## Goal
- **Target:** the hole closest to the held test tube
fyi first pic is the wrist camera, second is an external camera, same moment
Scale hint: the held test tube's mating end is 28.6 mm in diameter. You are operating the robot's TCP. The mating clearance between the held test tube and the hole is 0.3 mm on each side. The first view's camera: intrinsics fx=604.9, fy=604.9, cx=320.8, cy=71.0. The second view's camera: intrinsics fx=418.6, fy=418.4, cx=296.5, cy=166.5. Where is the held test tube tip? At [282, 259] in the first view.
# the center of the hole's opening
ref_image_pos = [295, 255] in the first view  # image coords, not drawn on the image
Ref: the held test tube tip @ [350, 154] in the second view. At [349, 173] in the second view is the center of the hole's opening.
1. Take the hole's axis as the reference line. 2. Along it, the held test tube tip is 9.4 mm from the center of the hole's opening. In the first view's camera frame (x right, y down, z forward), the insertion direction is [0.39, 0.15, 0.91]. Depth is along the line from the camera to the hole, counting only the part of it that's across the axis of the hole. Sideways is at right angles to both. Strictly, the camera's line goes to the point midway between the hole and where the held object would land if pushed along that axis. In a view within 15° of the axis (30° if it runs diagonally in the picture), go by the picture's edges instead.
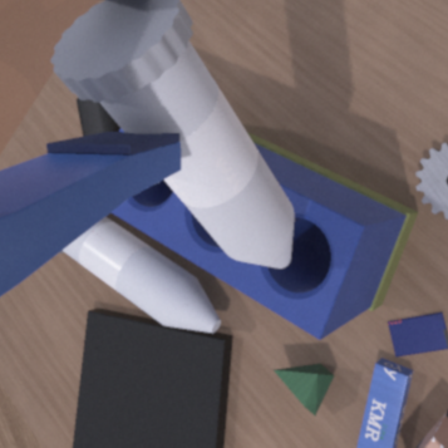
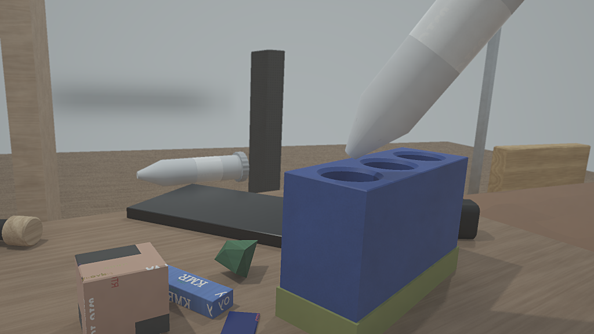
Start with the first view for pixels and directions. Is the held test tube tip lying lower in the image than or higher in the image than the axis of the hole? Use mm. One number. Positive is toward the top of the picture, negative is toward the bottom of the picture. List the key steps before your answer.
Tip at [282, 259], hole at [295, 255]
Gap along the axis ≈ 9.4 mm
Pushed straight in, it lands at [292, 256]
Its miss has a component of 0.2 px toward the bottom of the picture
Scale that way ≈ 2.61 px/mm
Offset = 0.2 / 2.61 = 0.1 mm
Answer: -0.1

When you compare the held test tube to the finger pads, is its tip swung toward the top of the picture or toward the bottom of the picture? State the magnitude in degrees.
Down, 45 degrees

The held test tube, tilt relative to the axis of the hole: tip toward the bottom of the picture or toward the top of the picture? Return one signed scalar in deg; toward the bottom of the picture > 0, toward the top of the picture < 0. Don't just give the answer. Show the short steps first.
Tip at [282, 259]
50 mm back along its center line: [228, 186]
If it were straight, that would be at [209, 281]
The difference has a component of 87.2 px toward the top of the picture
At about 3.19 px/mm, that's 87.2 / 3.19 = 27.3 mm
Its rear end leans asin(27.3 / 50) = 33° that way, so its tip points toward the bottom of the picture
Answer: 33

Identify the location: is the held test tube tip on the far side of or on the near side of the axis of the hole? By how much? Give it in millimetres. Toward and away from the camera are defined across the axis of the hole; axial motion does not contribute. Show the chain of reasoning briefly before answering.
The first view: tip at [282, 259], hole at [295, 255]
The second view: tip at [350, 154], hole at [349, 173]
Let g be the gap along the axis, d the offset away from the first view's camera, and s the offset downward in the first view
s ≈ 0.1 mm
In the first view it looks 5.3 mm out along the axis: 0.44 g + 0.9 d = 5.3
In the second view it looks 9.5 mm out along the axis: 0.98 g + 0.21 d - 0.03 s = 9.5
Solving: g = 9.4 mm, d = 1.3 mm
Answer: Far side, 1.3 mm
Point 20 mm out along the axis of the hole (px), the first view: [272, 262]
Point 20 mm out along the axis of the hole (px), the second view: [352, 133]
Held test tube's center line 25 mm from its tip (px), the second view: [383, 115]
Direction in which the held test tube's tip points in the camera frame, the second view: [-0.58, 0.74, 0.34]
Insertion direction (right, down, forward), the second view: [-0.04, 0.98, 0.21]
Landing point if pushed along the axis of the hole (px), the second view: [349, 173]

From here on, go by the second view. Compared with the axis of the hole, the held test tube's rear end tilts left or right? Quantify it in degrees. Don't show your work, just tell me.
Right, 34 degrees

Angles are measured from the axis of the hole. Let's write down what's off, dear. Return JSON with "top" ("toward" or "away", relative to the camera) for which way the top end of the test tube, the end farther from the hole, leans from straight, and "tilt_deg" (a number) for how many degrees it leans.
{"top": "toward", "tilt_deg": 7}

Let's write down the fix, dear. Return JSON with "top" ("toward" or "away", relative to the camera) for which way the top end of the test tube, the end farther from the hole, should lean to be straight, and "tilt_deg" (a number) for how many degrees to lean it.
{"top": "away", "tilt_deg": 7}
